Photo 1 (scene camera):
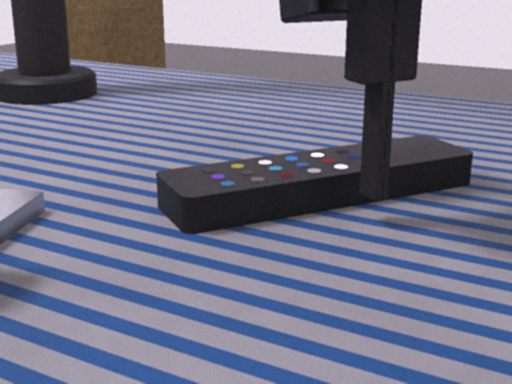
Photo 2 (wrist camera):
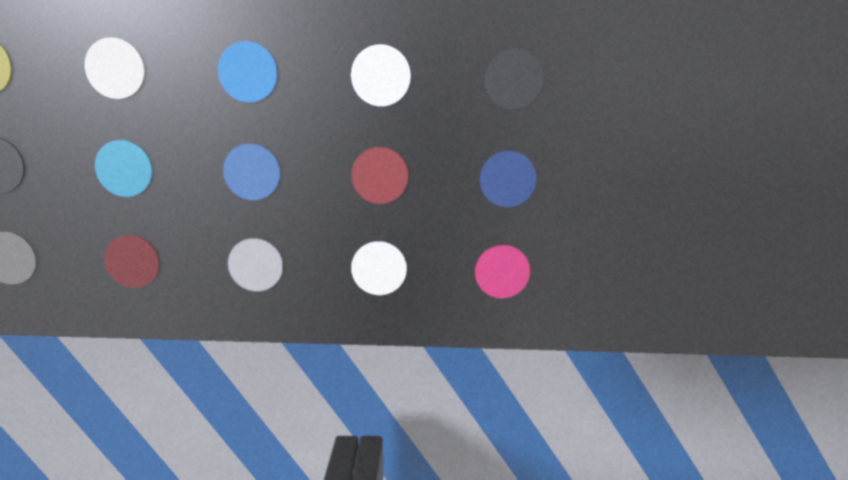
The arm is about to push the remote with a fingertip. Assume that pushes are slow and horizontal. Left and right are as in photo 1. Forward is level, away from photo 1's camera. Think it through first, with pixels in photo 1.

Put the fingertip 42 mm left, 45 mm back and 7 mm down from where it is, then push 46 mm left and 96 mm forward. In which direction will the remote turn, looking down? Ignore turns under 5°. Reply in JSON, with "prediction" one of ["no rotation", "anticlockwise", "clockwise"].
Center of mass: [321, 178]
Path: [290, 247] to [198, 176]
Looking along the push, its line passes 56 mm left of the center of mass.
Pushing on the left turns it clockwise.
Answer: {"prediction": "clockwise"}
